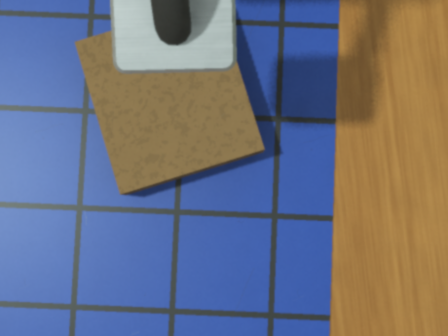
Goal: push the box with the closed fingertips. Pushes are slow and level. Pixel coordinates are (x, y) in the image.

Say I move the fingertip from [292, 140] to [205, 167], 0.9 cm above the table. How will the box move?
It slides, and turns clockwise by about 30° (seen from above).
